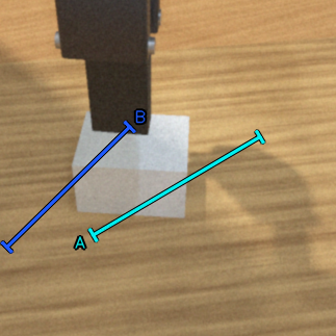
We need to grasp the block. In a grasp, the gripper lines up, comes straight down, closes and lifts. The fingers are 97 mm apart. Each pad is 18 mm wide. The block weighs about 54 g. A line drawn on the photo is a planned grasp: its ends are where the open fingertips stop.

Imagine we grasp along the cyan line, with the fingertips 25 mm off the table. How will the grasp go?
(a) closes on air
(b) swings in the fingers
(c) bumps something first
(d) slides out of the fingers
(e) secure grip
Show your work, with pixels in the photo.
Open fingertips: [93, 235] and [259, 136]
Way in: clear.
The fingers overlap it by 5 mm from their tips.
They meet a corner or a slope.
That's too steep for friction to hold.
Answer: d
